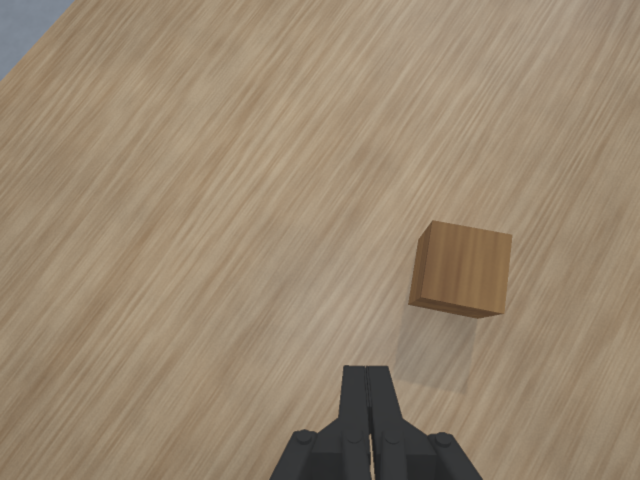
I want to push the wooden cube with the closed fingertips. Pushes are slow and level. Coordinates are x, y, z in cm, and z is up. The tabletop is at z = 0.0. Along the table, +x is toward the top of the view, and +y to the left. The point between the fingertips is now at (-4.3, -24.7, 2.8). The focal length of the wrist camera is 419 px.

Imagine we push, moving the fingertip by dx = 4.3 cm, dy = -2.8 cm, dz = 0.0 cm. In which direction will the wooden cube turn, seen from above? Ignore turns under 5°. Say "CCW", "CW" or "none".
CW
